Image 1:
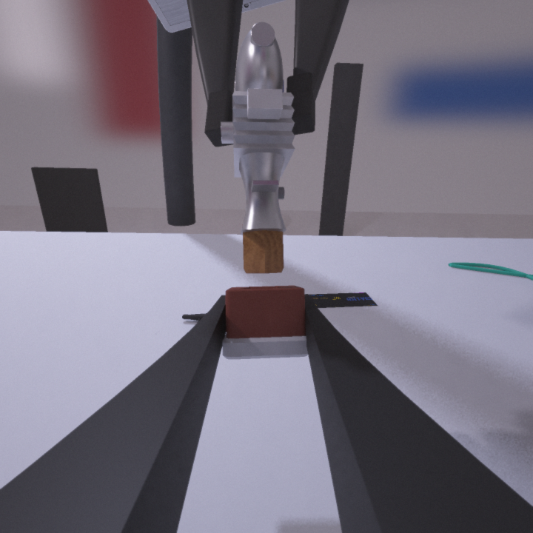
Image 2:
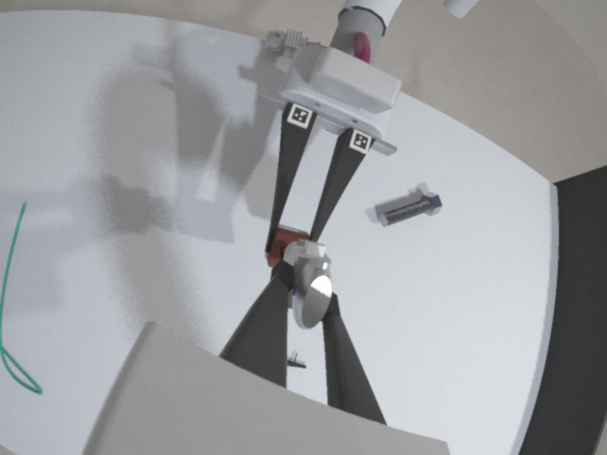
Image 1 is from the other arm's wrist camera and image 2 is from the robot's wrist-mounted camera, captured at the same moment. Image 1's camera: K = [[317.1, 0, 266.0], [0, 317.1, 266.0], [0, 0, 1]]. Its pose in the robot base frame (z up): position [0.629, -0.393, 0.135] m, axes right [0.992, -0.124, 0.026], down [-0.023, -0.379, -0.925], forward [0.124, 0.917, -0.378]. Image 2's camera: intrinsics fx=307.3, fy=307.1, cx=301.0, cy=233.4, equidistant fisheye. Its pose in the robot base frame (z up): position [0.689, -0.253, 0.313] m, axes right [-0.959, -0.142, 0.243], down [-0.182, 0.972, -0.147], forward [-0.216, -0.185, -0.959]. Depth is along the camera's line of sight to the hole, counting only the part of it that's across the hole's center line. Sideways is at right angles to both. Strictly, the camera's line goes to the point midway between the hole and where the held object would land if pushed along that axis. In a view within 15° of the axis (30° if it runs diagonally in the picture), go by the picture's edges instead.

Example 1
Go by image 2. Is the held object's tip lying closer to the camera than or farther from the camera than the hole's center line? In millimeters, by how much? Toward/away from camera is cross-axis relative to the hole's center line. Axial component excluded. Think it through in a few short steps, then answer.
Image 2: tip at (291, 253), hole at (289, 253)
Image 1: tip at (263, 273), hole at (263, 287)
Let g be the gap along the axis, d the offset away from image 2's camera, and s the offset to the right in image 2
s ≈ 1.5 mm
In image 2 it looks 0.4 mm out along the axis: 0.35 g + 0.94 d - 0.01 s = 0.4
In image 1 it looks 5.7 mm out along the axis: 1.0 g + 0.03 d - 0.03 s = 5.7
Solving: g = 5.8 mm, d = -1.7 mm
=> Closer, 1.7 mm
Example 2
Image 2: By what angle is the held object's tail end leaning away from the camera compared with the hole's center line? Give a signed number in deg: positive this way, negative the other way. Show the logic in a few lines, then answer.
Tip at (291, 253)
50 mm back along its center line: (303, 277)
If it were straight, that would be at (303, 279)
The difference has a component of 1.7 px closer to the camera
At about 1.48 px/mm, that's 1.7 / 1.48 = 1.1 mm
Its tail end leans asin(1.1 / 50) = 1° that way, so its tip points farther from the camera
=> -1
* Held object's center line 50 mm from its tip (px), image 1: (260, 145)
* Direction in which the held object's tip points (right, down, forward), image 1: [0.02, 1.00, 0.00]
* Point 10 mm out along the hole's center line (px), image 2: (291, 258)
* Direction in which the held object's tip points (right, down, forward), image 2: [-0.17, -0.23, 0.96]
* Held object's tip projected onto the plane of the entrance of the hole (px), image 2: (290, 251)
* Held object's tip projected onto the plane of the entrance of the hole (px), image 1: (263, 287)
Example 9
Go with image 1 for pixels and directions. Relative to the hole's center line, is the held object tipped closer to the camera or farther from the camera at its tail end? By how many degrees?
Closer, 2°
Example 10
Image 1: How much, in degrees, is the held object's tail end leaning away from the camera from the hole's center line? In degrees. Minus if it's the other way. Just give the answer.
-2
